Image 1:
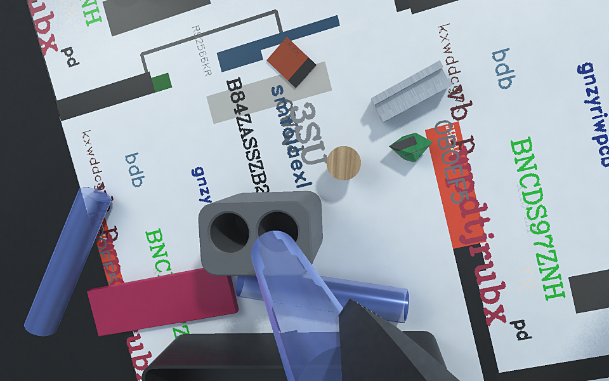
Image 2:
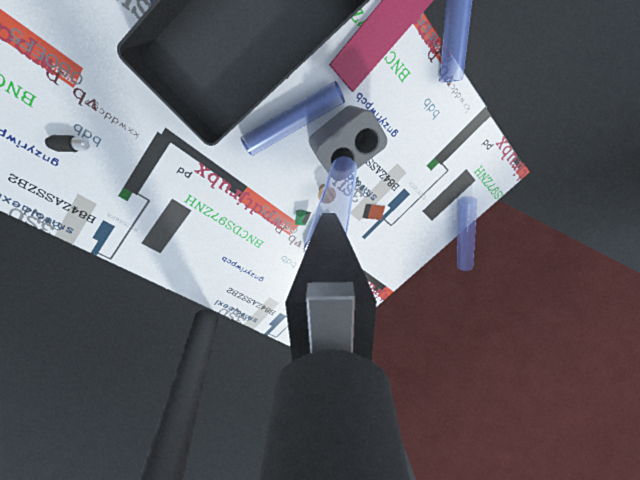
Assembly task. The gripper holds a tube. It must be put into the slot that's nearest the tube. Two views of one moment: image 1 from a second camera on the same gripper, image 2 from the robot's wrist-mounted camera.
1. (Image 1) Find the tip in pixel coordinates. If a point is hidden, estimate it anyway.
(274, 253)
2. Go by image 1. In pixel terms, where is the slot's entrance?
(277, 232)
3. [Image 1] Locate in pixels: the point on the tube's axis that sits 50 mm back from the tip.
(289, 284)
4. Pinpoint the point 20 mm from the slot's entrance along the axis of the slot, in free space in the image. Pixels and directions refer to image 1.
(271, 238)
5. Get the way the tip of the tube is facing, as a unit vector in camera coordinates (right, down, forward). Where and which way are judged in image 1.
[-0.20, -0.15, 0.97]
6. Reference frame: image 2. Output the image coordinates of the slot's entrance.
(342, 159)
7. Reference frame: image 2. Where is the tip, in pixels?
(344, 168)
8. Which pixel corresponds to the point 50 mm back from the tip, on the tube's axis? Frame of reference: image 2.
(338, 192)
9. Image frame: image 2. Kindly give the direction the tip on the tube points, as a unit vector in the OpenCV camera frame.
[0.17, -0.60, 0.78]
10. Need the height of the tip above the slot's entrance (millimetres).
39 mm
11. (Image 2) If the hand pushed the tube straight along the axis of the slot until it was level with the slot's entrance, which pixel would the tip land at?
(336, 159)
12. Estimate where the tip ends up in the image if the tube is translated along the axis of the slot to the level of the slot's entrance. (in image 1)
(286, 239)
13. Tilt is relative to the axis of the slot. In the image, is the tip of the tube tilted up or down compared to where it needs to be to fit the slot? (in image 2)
up
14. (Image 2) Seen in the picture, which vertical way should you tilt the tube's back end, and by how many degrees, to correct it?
Up, 8.3°
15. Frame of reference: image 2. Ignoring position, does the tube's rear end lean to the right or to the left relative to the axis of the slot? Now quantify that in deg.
Left, 17.9 degrees
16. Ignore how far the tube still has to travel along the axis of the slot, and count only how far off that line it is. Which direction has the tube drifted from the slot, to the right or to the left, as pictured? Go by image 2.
It has drifted to the left.
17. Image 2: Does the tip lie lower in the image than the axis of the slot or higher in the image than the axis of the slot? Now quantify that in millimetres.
0 mm
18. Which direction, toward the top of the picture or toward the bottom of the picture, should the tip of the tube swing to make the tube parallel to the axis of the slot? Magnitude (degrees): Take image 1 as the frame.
Down, 2.9 degrees
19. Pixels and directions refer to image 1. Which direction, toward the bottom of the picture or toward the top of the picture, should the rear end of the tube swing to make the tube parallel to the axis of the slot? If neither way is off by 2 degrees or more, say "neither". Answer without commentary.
Up
